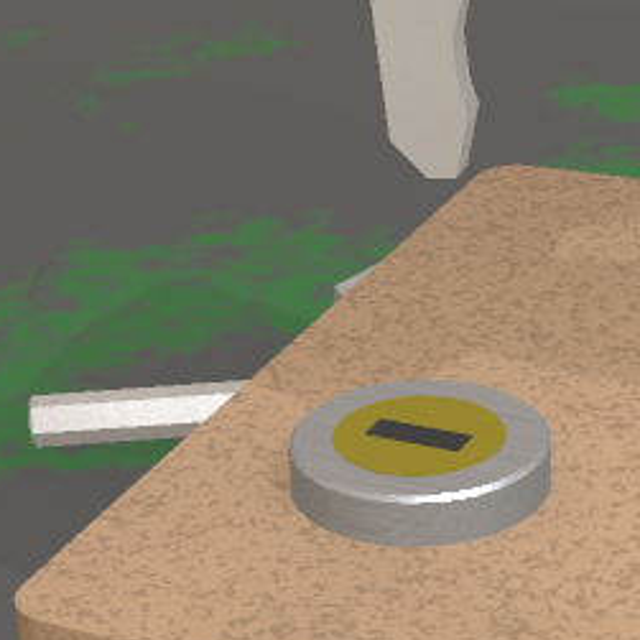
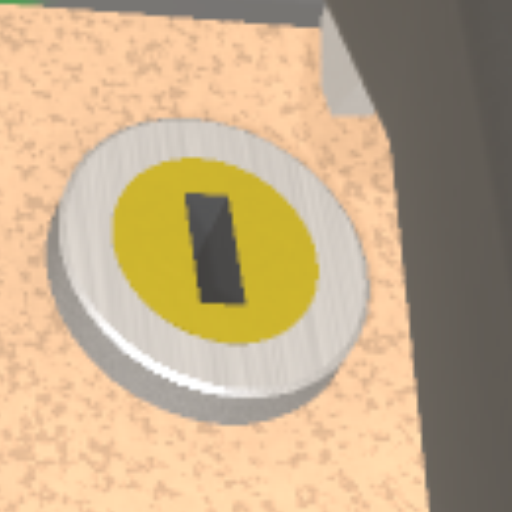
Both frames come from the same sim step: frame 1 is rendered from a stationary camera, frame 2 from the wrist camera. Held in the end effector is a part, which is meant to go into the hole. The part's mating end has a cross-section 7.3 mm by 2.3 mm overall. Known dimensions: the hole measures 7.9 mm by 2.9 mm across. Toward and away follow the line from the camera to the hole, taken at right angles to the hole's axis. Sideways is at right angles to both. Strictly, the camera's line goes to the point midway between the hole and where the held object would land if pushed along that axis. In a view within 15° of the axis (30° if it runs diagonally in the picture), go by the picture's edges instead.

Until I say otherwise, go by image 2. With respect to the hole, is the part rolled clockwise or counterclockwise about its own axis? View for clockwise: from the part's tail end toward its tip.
counterclockwise
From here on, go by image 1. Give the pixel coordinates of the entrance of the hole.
[418, 435]
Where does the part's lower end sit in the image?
[447, 172]
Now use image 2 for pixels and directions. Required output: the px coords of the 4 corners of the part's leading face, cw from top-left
[320, 84], [361, 84], [371, 115], [331, 115]
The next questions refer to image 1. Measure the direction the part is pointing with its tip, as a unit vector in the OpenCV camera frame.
[0.23, 0.85, 0.48]
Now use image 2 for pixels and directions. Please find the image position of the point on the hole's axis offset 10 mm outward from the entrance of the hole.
[256, 169]
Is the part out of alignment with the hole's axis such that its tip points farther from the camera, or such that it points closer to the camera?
closer
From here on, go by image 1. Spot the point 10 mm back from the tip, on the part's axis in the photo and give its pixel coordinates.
[431, 43]
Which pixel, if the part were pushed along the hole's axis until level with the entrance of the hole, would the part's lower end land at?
[451, 430]
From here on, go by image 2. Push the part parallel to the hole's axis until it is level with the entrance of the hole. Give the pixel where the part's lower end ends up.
[245, 278]
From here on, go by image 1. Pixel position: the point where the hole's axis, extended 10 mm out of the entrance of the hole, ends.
[415, 319]
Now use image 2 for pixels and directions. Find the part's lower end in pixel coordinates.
[346, 100]
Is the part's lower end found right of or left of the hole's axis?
right
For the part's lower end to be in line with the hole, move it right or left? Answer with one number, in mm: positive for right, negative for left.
-2
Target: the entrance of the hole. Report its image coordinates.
[214, 248]
